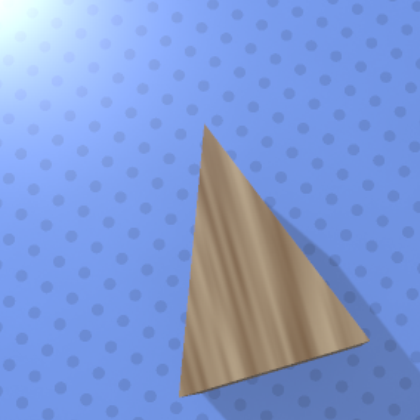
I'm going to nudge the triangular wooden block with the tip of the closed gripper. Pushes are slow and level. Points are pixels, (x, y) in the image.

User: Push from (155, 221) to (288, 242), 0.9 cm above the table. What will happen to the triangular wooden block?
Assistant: It slides, and turns clockwise by about 55° (seen from above).
